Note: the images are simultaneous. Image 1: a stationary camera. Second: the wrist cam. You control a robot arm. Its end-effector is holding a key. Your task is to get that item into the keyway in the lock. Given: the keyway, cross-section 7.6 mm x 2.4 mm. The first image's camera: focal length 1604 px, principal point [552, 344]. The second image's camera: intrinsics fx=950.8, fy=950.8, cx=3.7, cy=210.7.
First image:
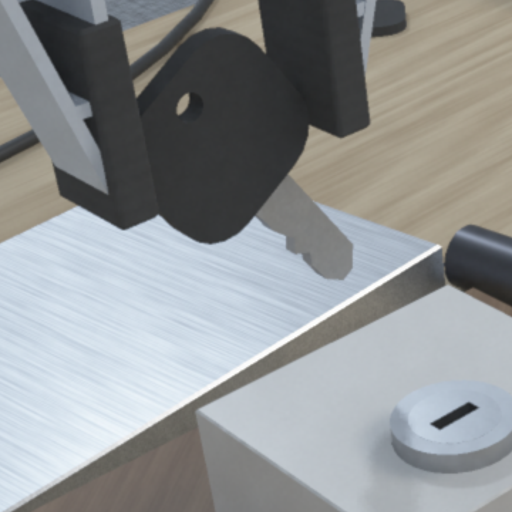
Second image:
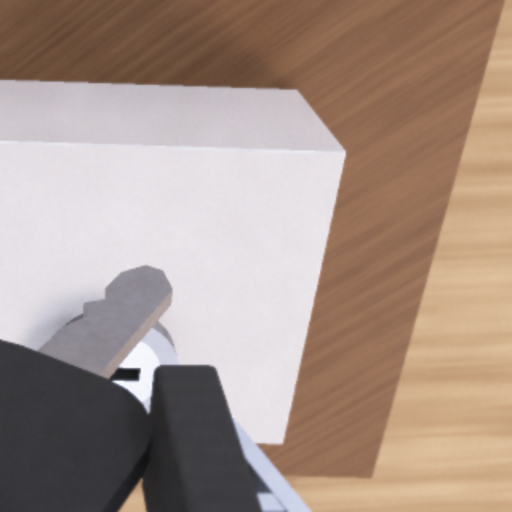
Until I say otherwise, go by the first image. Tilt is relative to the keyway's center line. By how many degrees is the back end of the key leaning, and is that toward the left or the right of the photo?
24°, toward the left.

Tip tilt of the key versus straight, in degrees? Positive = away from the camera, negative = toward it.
+23°

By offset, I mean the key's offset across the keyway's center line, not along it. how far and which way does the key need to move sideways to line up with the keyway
14 mm right

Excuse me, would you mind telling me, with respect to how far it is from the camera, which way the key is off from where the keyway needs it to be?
Too far from the camera

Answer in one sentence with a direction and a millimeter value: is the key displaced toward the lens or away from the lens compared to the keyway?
It is displaced 21 mm away from the lens.
